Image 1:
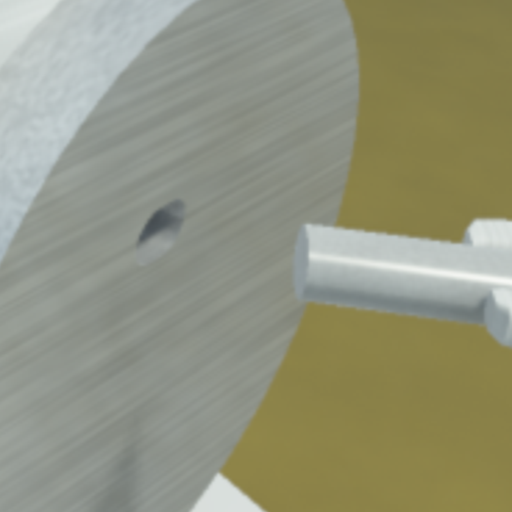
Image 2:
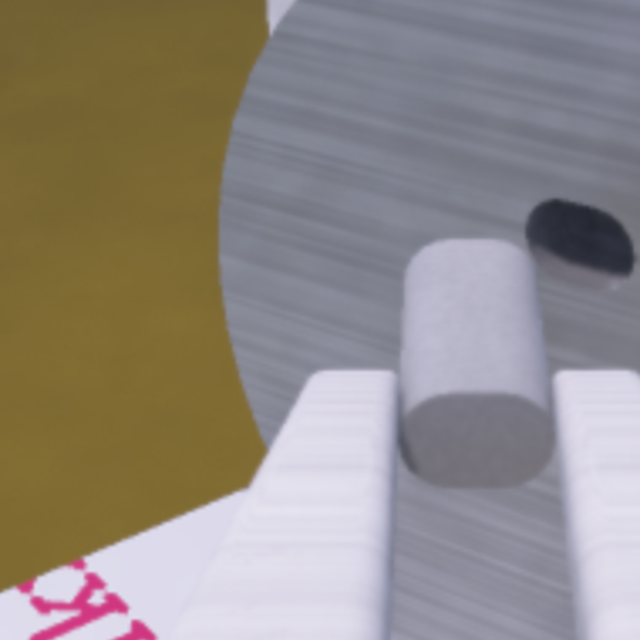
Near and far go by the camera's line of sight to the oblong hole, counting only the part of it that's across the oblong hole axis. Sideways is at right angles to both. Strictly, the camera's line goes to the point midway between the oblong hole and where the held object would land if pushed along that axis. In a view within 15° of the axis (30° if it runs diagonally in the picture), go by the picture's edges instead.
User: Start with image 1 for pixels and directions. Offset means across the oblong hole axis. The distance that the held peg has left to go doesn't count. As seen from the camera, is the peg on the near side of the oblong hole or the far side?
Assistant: near
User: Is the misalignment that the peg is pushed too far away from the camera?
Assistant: No
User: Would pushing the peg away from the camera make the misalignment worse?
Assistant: No
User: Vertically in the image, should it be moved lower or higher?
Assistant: Lower
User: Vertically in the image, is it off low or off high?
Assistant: High
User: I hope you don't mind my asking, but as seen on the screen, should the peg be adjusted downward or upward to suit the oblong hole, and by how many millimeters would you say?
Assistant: Downward, 4.2 mm
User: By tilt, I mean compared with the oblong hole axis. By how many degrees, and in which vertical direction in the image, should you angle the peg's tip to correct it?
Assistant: 17° up
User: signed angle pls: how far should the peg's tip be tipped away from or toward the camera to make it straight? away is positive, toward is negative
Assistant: +28°
